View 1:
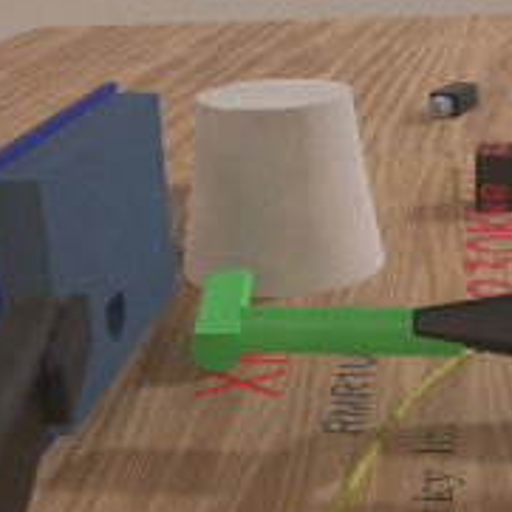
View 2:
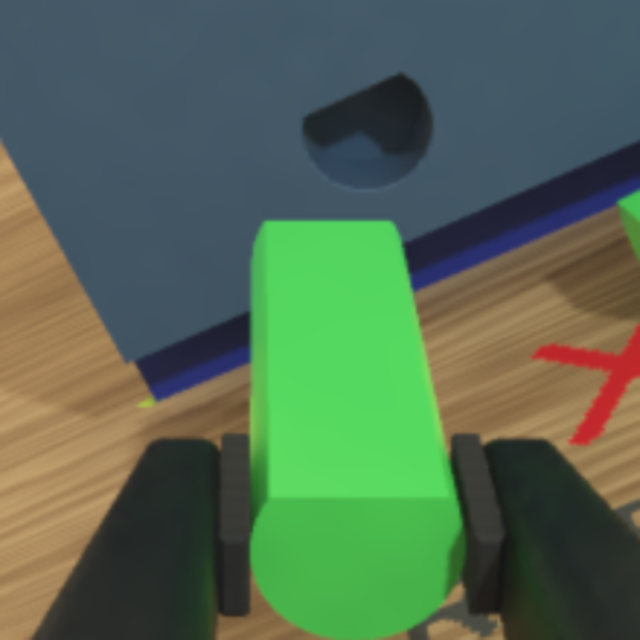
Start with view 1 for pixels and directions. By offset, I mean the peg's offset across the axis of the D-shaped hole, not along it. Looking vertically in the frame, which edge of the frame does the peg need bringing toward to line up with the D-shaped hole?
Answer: The top edge
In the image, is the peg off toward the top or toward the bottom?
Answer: Bottom
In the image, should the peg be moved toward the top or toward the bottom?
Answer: Top
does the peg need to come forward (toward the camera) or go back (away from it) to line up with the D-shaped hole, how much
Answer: back, 6.8 mm
